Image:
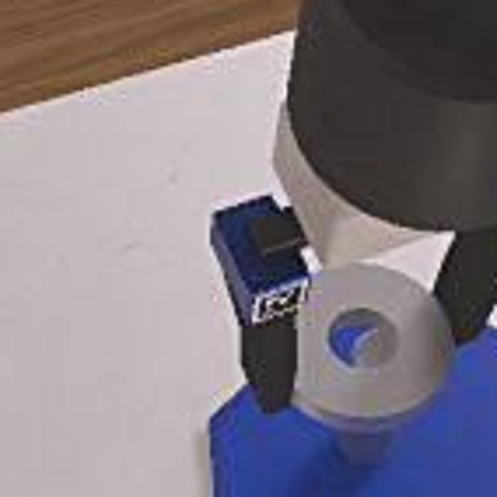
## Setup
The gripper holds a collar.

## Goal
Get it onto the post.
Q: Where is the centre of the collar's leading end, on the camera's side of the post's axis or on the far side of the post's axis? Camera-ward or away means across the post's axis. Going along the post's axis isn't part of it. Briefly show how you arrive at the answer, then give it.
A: Leading end at [359, 353], post at [383, 351]
Gap along the axis ≈ 0.1 mm
Pushed straight on, it lands at [359, 354]
Its miss has a component of 7.2 px towards the camera
Scale that way ≈ 2.66 px/mm
Offset = 7.2 / 2.66 = 2.7 mm
Answer: Camera's side

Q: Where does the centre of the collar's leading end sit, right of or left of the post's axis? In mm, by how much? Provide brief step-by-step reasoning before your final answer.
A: Leading end at [359, 353], post at [383, 351]
Gap along the axis ≈ 0.1 mm
Pushed straight on, it lands at [359, 354]
Its miss has a component of 23.1 px left
Scale that way ≈ 3.14 px/mm
Offset = 23.1 / 3.14 = 7.4 mm
Answer: Left, 7.4 mm

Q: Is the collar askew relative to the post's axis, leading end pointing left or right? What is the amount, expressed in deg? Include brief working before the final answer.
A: Leading end at [359, 353]
10 mm back along its center line: [362, 337]
If it were straight, that would be at [362, 337]
The difference has a component of 0.0 px right
At about 3.19 px/mm, that's 0.0 / 3.19 = 0.0 mm
Its tail end leans asin(0.0 / 10) = 0° that way
Answer: 0°

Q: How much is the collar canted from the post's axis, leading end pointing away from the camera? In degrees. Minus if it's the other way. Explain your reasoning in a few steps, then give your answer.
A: Leading end at [359, 353]
10 mm back along its center line: [362, 337]
If it were straight, that would be at [362, 337]
The difference has a component of 0.0 px away from the camera
At about 2.69 px/mm, that's 0.0 / 2.69 = 0.0 mm
Its tail end leans asin(0.0 / 10) = 0° that way
Answer: 0

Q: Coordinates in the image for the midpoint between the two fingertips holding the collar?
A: [361, 349]

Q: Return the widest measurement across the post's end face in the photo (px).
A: 50 px

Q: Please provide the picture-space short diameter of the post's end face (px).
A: 42 px

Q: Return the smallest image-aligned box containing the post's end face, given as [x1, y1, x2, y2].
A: [359, 330, 408, 372]

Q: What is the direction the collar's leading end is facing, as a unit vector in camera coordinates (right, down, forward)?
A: [-0.08, 0.56, 0.83]

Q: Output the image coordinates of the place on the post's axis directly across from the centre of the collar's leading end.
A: [383, 351]
